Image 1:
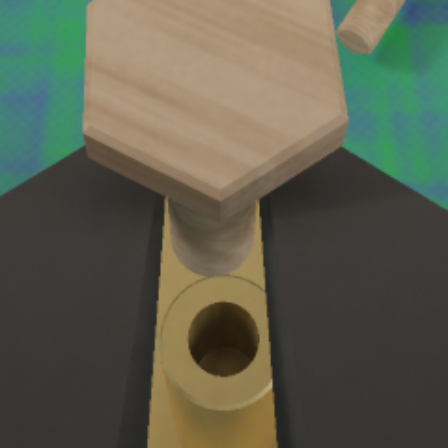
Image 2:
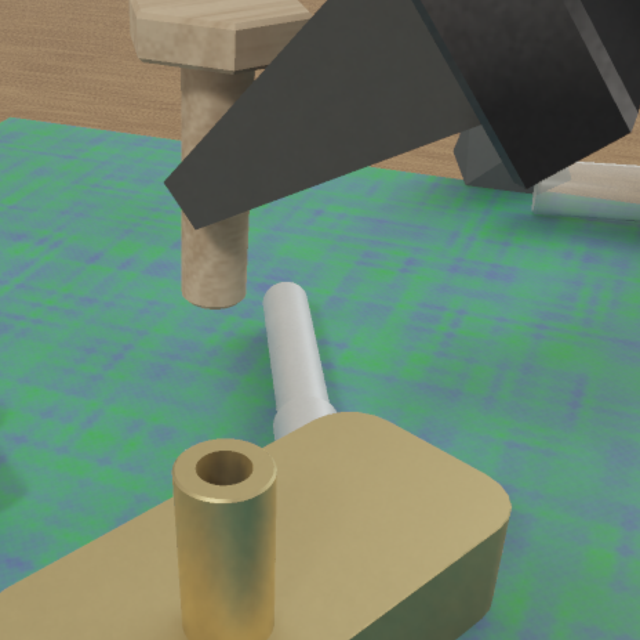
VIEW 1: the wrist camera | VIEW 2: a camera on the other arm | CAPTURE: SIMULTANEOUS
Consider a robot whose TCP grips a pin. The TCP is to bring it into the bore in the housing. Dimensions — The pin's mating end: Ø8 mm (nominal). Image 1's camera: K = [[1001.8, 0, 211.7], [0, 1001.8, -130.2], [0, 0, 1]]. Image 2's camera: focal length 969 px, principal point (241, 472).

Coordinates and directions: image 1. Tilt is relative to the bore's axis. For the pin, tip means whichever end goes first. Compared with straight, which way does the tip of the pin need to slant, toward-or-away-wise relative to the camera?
Toward the camera
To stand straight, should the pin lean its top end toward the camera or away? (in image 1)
away
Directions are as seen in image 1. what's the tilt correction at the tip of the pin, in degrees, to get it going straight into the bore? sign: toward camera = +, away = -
+2°
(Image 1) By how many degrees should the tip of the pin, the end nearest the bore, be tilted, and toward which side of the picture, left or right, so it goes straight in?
2° to the right
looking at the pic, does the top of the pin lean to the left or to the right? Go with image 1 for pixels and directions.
right
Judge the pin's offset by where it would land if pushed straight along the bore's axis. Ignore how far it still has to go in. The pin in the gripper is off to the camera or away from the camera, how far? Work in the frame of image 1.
Away from the camera, 0.6 mm.
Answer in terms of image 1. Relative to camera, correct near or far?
Near
